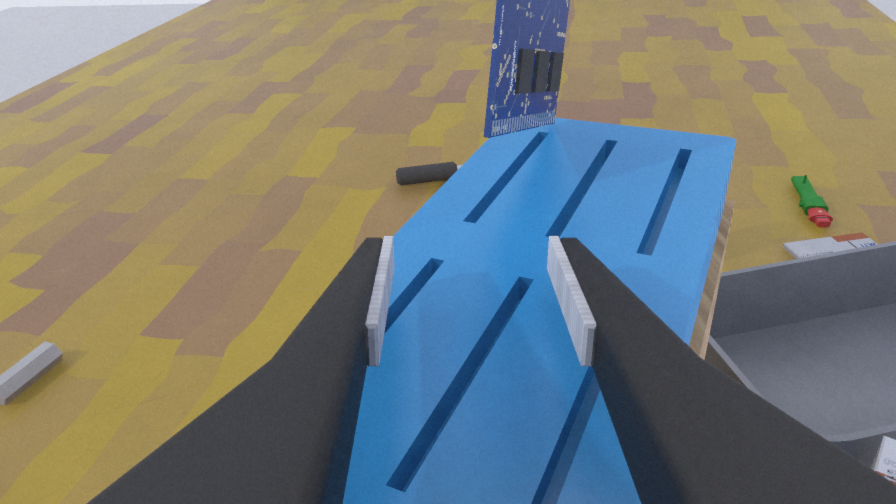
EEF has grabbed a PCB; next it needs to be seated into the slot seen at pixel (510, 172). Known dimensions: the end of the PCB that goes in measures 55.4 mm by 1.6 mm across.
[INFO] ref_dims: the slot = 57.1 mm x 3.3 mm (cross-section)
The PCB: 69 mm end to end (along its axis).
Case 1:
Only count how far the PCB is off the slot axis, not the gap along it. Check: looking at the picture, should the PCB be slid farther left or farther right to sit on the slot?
Farther left

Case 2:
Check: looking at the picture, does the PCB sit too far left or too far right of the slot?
Too far right

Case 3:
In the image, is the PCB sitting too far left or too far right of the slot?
Right

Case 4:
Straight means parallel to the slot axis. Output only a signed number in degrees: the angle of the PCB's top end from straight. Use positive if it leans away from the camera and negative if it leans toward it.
17

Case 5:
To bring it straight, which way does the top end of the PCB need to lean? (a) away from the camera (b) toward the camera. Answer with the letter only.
b

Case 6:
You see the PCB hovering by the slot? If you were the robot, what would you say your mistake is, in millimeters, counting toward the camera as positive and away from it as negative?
-7.3 mm

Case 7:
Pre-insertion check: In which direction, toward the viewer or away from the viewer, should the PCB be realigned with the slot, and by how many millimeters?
Toward the viewer, 7.3 mm

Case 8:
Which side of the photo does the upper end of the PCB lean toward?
The right.

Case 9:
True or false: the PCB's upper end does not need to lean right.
true

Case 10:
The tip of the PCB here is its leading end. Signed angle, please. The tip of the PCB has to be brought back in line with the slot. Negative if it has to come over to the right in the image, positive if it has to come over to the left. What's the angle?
-7°
